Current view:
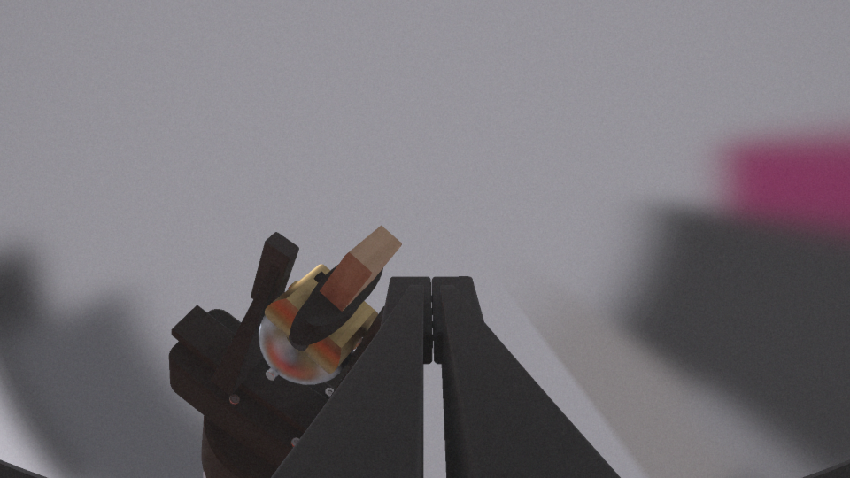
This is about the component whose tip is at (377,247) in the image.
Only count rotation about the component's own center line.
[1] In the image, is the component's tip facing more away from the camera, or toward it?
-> Toward
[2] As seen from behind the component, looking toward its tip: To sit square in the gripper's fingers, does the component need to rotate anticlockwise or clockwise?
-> Clockwise
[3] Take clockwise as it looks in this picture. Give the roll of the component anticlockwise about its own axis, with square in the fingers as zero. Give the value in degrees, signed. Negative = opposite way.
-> -4
